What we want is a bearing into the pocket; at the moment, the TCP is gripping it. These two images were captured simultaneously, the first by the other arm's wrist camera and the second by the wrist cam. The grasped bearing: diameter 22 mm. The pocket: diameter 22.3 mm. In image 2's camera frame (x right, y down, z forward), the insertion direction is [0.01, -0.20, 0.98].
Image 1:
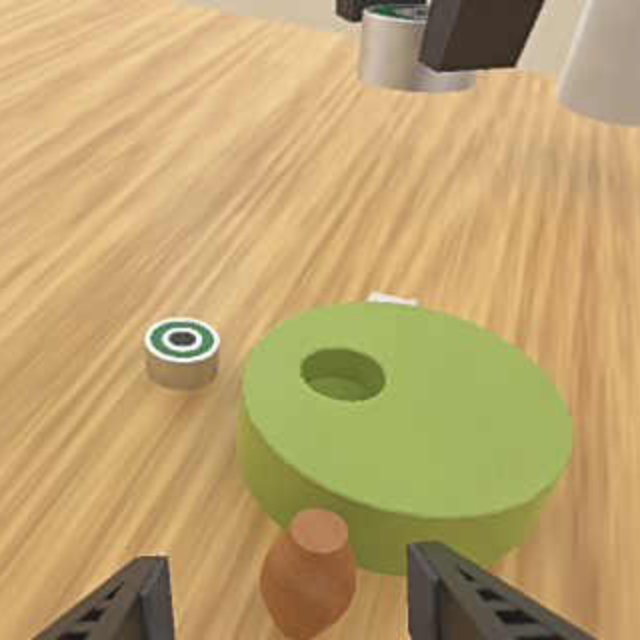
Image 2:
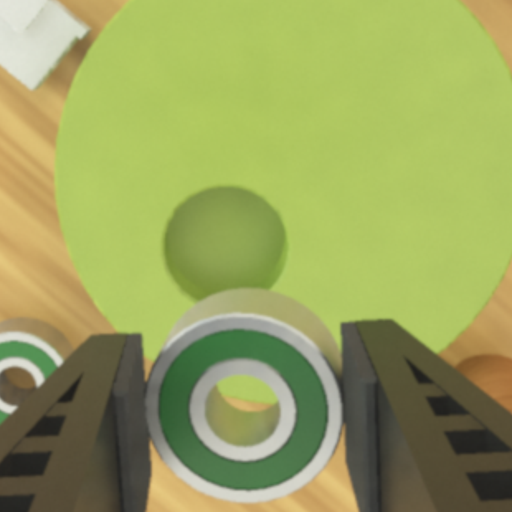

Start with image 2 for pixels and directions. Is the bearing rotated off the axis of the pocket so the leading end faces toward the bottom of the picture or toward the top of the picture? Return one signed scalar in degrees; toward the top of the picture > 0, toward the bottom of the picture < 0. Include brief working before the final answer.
Leading end at (251, 378)
10 mm back along its center line: (242, 409)
If it were straight, that would be at (253, 408)
The difference has a component of 1.1 px toward the bottom of the picture
At about 8.71 px/mm, that's 1.1 / 8.71 = 0.1 mm
Its back end leans asin(0.1 / 10) = 1° that way, so its leading end points toward the top of the picture
Answer: +1
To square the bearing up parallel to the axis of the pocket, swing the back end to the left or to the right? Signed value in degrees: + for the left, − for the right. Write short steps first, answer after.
Leading end at (251, 378)
10 mm back along its center line: (242, 409)
If it were straight, that would be at (253, 408)
The difference has a component of 10.6 px to the left
At about 9.19 px/mm, that's 10.6 / 9.19 = 1.2 mm
Its back end leans asin(1.2 / 10) = 7° that way, so its leading end points to the right
Answer: -7
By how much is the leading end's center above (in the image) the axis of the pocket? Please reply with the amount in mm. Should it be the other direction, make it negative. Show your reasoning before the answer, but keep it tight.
Leading end at (251, 378), pocket at (225, 248)
Gap along the axis ≈ 70.4 mm
Pushed straight in, it lands at (241, 246)
Its miss has a component of 2.0 px toward the top of the picture
Scale that way ≈ 5.44 px/mm
Offset = 2.0 / 5.44 = 0.4 mm
Answer: +0.4
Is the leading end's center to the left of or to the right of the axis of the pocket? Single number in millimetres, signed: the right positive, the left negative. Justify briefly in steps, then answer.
Leading end at (251, 378), pocket at (225, 248)
Gap along the axis ≈ 70.4 mm
Pushed straight in, it lands at (241, 246)
Its miss has a component of 15.4 px to the right
Scale that way ≈ 5.58 px/mm
Offset = 15.4 / 5.58 = 2.8 mm
Answer: +2.8
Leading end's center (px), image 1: (415, 79)
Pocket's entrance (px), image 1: (343, 372)
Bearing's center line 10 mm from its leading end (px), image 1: (424, 15)
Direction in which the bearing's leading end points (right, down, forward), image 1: [-0.03, 0.76, 0.65]
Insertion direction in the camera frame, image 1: [-0.09, 0.69, 0.72]
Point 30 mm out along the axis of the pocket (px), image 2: (226, 291)
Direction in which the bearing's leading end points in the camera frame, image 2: [0.13, -0.21, 0.97]
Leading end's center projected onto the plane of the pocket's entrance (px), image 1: (349, 378)
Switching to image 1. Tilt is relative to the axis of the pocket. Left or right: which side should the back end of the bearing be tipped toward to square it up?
Right
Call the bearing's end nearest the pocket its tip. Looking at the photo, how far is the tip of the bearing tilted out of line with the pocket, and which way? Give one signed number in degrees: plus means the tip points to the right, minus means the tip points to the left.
4°
